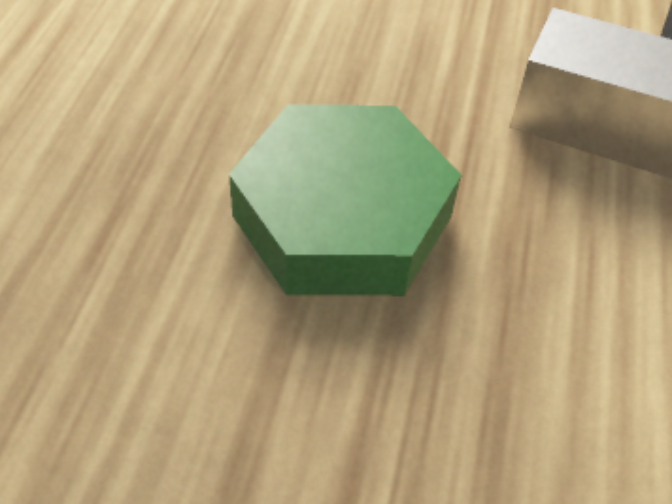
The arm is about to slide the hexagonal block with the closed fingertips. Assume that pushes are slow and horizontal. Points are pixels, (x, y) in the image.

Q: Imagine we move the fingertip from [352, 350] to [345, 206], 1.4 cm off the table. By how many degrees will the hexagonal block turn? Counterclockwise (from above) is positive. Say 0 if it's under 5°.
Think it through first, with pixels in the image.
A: In the image, it goes mostly up.
The center of mass is at [343, 196]. Projected to the push's height, it's at [344, 184].
The push's line passes through the center of mass.
Pushing up, through the center of mass, slides it with almost no turn.
Answer: 0
